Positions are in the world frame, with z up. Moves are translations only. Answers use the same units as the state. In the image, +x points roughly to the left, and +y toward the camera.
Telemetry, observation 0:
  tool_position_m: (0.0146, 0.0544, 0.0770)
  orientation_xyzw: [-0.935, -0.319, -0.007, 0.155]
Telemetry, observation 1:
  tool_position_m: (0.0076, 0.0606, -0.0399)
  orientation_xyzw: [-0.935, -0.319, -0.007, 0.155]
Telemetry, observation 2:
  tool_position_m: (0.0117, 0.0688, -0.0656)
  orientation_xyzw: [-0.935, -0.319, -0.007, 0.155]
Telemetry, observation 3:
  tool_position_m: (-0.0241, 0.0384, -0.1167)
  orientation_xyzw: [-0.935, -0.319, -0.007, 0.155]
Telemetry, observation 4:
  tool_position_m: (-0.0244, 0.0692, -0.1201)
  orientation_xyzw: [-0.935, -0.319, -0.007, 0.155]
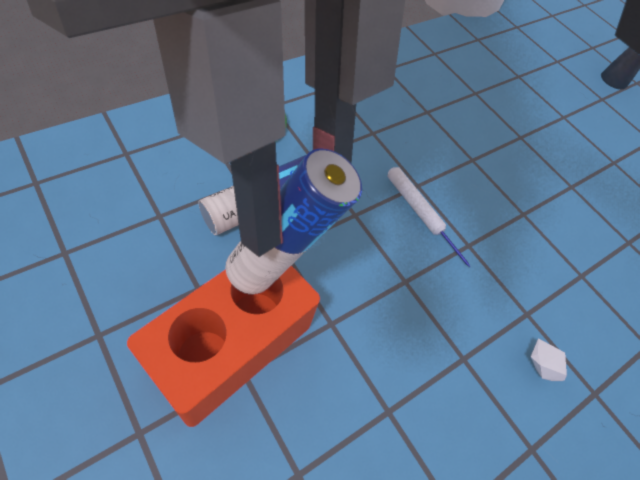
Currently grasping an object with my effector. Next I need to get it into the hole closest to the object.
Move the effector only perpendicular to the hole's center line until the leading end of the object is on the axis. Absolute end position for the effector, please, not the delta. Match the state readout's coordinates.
(-0.0279, 0.0716, -0.1201)
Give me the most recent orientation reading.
[-0.935, -0.319, -0.007, 0.155]
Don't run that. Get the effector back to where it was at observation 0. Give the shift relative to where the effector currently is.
(0.0390, -0.0148, 0.1971)
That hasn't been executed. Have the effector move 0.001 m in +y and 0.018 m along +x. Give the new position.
(-0.0064, 0.0702, -0.1201)
